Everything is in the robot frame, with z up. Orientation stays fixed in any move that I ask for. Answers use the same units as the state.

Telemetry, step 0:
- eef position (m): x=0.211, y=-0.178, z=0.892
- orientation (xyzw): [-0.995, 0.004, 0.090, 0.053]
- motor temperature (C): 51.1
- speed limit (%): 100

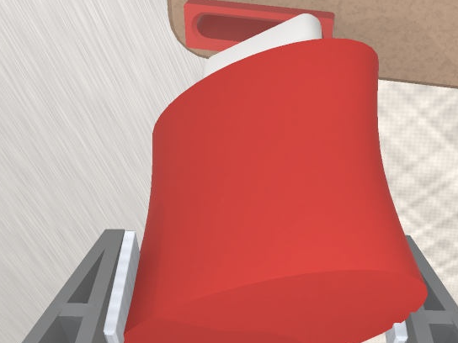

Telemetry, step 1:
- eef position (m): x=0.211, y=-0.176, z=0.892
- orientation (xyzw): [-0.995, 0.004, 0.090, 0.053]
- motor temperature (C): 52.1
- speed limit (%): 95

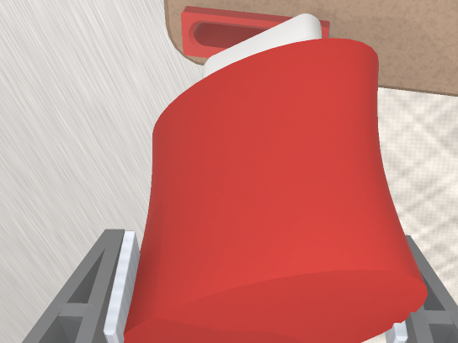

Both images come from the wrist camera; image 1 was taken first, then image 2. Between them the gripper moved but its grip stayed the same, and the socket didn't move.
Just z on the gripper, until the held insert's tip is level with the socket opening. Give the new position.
x=0.211, y=-0.176, z=0.888
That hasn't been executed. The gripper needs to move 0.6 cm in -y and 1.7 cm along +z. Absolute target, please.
x=0.211, y=-0.182, z=0.909
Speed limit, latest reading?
95%
